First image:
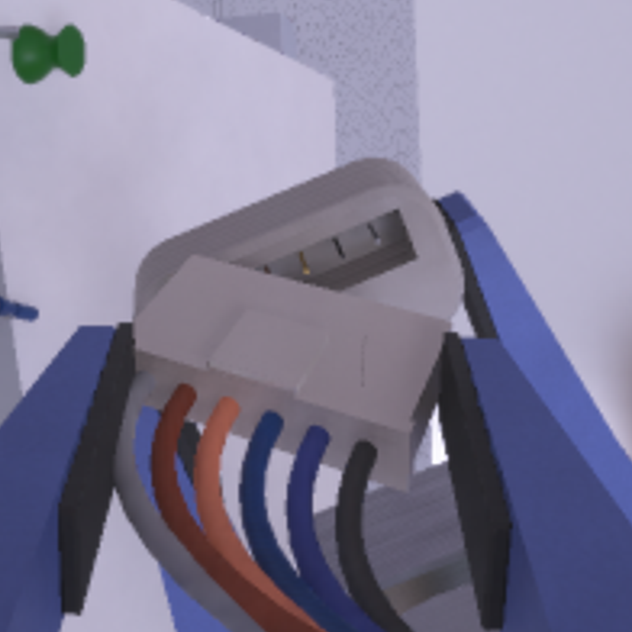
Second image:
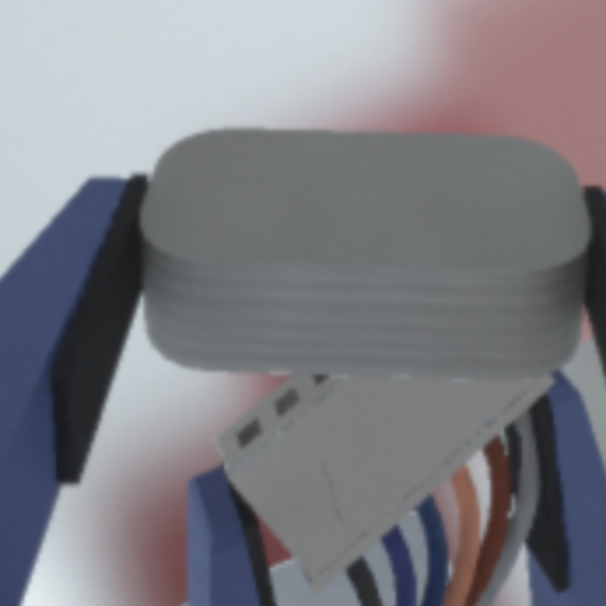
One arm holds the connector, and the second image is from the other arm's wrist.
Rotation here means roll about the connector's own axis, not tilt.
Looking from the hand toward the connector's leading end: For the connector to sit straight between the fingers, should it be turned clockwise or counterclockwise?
Clockwise
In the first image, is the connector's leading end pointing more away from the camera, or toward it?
Away
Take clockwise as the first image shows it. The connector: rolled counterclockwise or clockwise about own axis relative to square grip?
Counterclockwise
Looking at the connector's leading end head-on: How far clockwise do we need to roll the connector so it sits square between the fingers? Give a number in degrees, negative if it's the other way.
-2
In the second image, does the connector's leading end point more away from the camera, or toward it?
Toward
